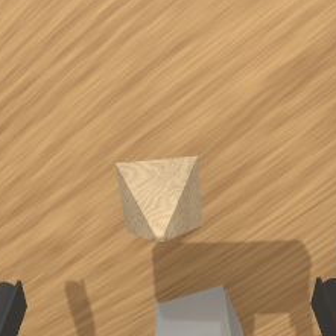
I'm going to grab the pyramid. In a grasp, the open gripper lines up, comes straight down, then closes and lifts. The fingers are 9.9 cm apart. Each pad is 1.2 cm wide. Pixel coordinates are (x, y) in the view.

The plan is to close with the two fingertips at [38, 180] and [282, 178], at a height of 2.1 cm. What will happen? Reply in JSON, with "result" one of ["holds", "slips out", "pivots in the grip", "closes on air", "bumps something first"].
{"result": "closes on air"}
